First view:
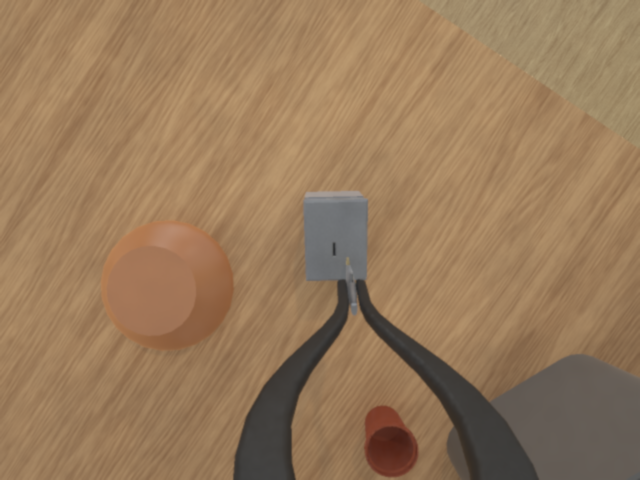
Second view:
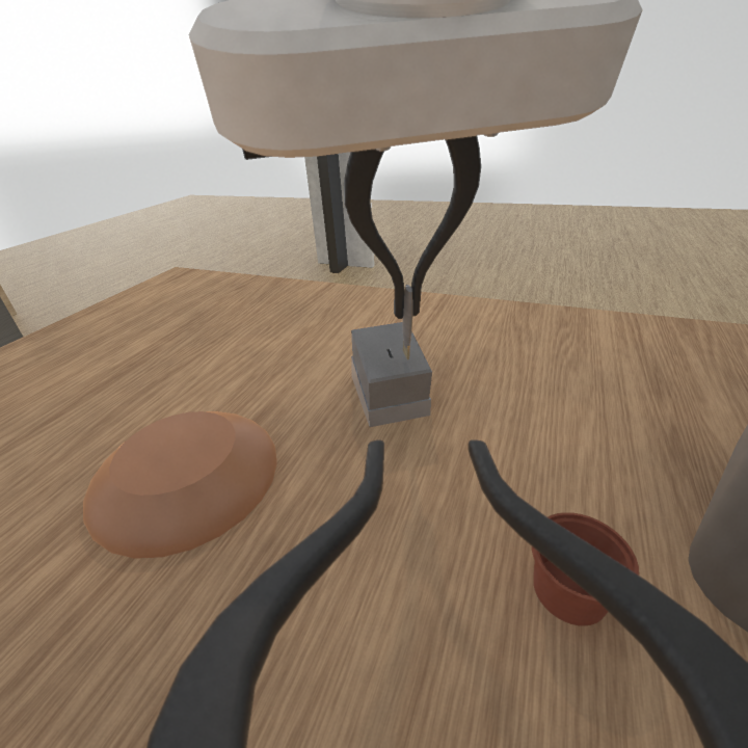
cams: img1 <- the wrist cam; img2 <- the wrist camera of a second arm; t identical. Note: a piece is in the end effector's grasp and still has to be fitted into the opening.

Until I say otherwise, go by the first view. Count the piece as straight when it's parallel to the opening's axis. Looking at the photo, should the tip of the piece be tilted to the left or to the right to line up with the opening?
To the left.

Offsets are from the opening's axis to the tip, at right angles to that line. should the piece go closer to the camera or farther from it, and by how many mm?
closer to the camera, 8.7 mm

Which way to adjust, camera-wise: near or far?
Near.

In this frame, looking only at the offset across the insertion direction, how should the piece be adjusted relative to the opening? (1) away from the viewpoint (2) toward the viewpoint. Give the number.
2

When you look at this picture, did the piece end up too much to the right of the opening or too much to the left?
right

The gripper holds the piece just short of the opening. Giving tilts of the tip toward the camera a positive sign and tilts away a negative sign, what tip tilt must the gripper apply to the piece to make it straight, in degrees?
-4.2°

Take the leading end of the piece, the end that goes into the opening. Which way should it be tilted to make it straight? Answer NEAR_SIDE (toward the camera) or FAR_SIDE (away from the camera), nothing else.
FAR_SIDE
